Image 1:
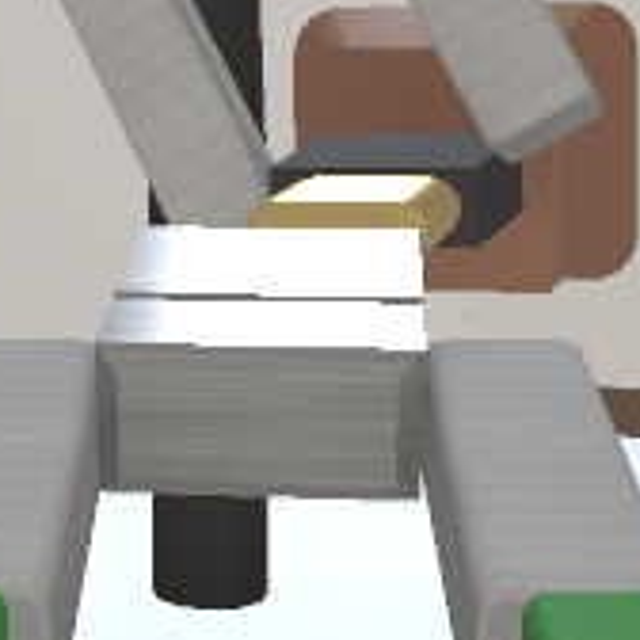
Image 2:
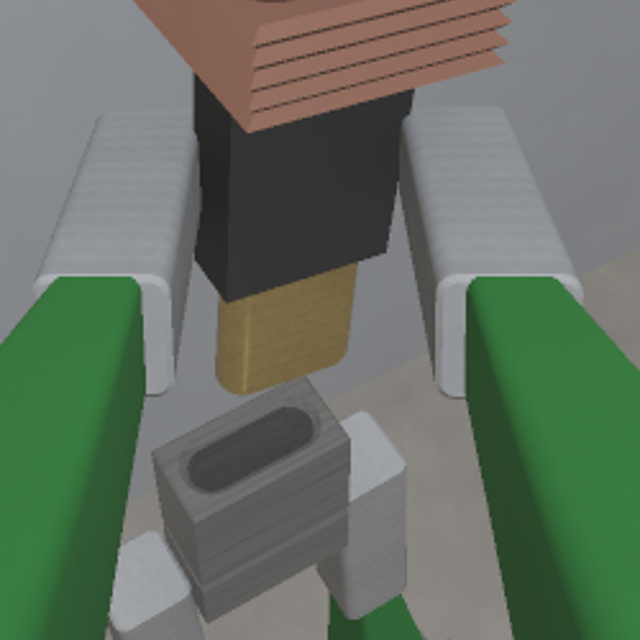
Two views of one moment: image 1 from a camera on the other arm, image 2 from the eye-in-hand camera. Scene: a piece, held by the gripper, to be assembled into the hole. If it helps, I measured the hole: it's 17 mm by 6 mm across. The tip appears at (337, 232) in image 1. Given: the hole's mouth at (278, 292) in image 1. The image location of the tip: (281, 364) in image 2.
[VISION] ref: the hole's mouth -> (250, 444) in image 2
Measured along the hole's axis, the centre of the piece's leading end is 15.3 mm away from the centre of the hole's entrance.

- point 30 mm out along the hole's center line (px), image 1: (294, 194)
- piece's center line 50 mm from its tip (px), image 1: (427, 168)
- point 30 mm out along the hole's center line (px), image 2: (241, 301)
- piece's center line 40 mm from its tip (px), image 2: (306, 77)
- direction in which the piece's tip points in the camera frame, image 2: [-0.01, 0.83, 0.55]
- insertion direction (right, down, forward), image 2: [0.08, 0.70, 0.71]
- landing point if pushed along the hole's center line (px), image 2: (283, 432)
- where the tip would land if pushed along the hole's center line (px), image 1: (332, 285)

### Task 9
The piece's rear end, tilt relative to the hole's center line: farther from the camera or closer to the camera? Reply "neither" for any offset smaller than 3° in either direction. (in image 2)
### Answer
farther

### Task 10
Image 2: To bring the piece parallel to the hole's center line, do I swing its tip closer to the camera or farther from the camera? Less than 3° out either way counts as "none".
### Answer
farther

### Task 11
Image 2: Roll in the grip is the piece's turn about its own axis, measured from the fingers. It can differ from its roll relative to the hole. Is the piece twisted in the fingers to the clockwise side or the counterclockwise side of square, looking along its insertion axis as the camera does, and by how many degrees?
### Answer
the counterclockwise side, 29 degrees

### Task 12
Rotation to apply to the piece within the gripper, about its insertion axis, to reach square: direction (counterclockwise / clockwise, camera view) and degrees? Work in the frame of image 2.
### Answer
clockwise, 29°

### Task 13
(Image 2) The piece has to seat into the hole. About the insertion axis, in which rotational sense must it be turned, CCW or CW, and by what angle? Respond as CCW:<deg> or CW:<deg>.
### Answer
CCW:2

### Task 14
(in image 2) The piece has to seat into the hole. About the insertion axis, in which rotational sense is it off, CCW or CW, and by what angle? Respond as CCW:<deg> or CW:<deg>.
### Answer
CW:2

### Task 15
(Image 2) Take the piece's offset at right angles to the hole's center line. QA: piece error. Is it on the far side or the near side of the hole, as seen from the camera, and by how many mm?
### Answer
Far side, 1.4 mm

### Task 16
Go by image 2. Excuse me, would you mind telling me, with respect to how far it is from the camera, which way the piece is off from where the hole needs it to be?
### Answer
Too far from the camera

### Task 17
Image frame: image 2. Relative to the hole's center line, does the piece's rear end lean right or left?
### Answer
right

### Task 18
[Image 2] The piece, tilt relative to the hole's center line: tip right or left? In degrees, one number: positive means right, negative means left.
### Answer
-5

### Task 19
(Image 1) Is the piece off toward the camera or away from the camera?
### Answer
toward the camera
